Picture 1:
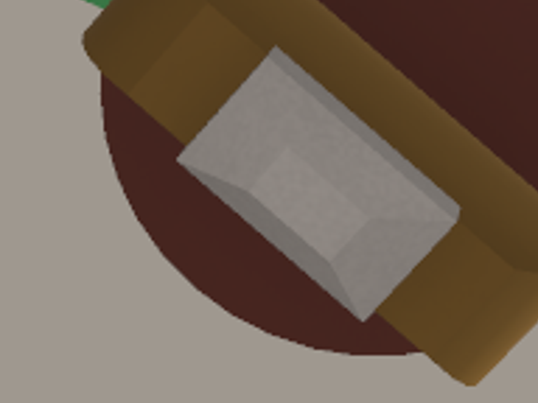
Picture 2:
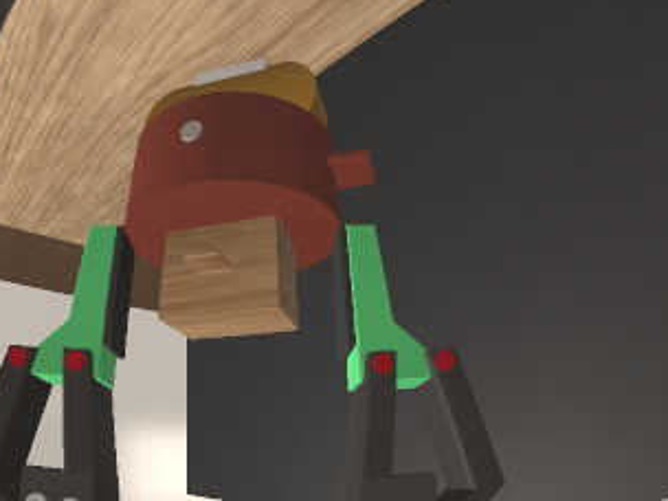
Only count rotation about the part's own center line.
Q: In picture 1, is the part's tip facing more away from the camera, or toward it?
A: Toward
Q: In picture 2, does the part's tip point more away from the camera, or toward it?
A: Away
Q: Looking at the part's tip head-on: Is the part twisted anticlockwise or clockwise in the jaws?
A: Clockwise
